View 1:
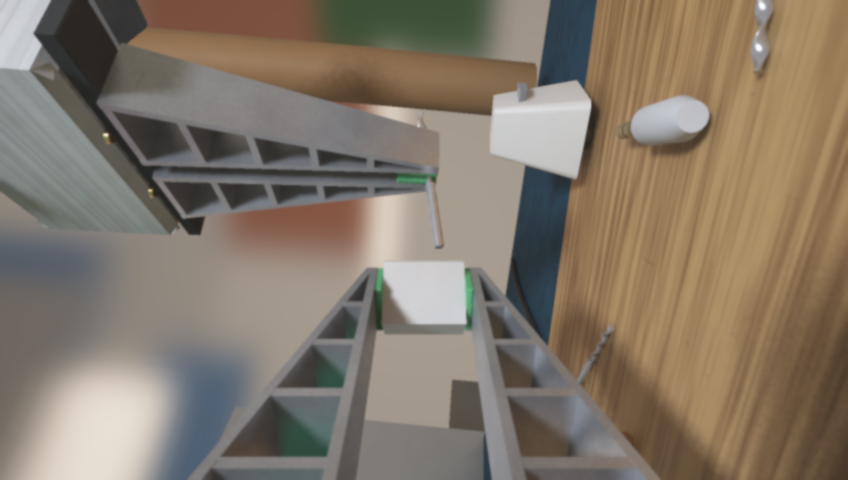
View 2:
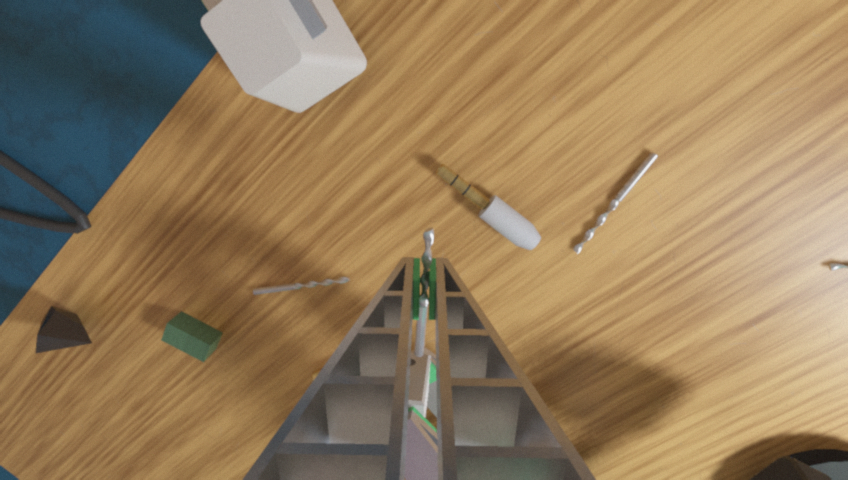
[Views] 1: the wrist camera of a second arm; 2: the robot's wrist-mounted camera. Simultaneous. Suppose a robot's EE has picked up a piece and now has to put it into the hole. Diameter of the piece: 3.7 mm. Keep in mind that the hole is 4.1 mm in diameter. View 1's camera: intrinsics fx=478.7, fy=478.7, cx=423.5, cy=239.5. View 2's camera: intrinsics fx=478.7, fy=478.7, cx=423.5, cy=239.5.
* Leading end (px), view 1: (439, 247)
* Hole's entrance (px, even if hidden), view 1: (444, 267)
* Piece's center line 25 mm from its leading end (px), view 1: (430, 186)
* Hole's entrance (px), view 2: (410, 362)
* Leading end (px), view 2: (418, 354)
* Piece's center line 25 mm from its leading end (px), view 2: (422, 306)
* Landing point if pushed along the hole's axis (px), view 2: (418, 366)
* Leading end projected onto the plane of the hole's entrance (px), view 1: (439, 264)

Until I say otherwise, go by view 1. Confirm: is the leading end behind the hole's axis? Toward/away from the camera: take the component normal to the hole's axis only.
No

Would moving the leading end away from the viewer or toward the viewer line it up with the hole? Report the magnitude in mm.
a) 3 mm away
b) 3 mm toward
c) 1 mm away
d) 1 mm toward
a

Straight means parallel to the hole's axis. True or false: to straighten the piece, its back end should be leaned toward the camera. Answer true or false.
false

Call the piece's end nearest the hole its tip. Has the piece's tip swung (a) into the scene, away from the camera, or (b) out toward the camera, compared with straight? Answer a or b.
a
